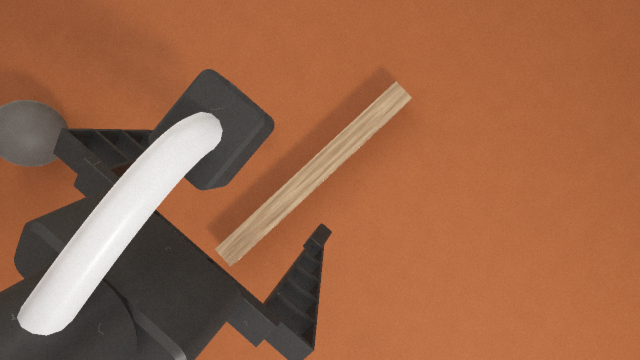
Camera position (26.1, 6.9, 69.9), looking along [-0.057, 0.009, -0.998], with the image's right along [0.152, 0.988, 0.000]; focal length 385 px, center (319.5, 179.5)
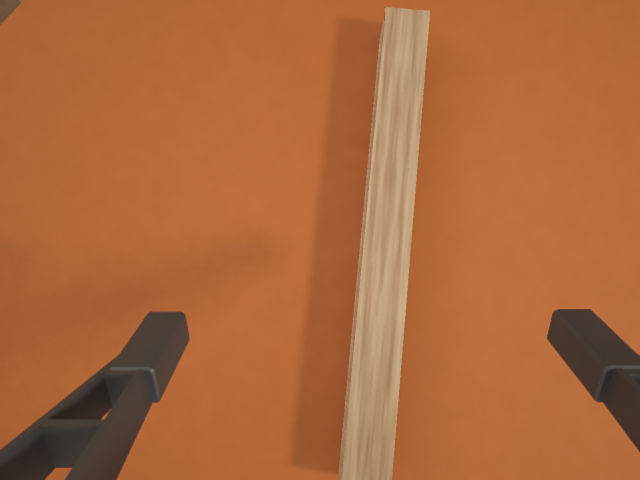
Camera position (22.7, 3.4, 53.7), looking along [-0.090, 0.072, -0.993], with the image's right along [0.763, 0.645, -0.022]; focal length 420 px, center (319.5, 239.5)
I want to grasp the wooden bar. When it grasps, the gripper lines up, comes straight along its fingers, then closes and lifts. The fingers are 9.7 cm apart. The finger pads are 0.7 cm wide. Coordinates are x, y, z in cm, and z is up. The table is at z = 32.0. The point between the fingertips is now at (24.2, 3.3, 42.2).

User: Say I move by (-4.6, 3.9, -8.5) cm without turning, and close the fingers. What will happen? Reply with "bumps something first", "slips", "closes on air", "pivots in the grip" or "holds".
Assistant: holds

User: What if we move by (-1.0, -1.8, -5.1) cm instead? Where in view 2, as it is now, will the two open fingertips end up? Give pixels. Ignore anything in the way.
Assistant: (183, 333) and (431, 332)

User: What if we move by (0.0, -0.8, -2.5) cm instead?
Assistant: (197, 338) and (493, 337)

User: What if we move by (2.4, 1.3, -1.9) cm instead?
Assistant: (293, 339) and (605, 337)
